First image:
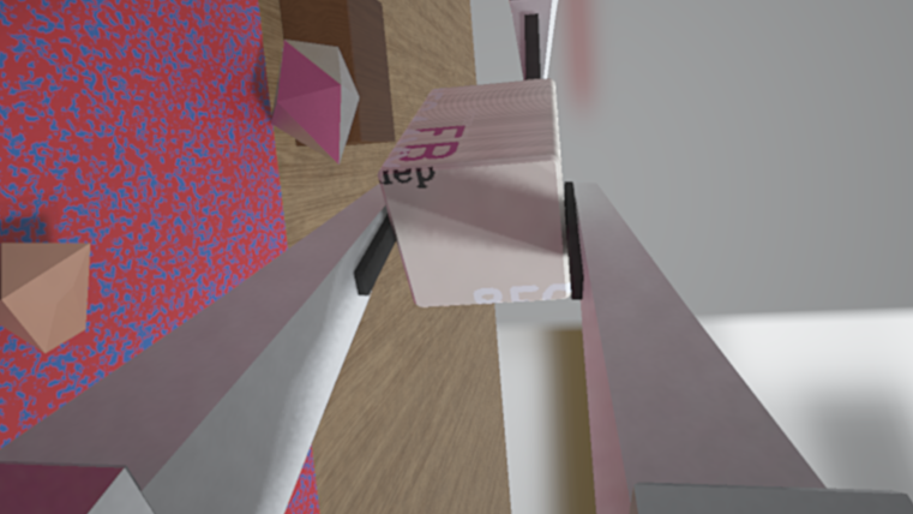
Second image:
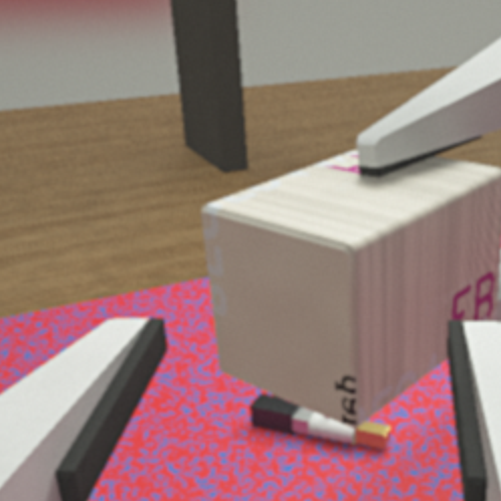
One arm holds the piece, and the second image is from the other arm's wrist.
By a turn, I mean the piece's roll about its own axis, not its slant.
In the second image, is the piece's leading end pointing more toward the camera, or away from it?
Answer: toward
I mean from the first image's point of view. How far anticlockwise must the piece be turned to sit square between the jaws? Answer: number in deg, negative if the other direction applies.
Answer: -5
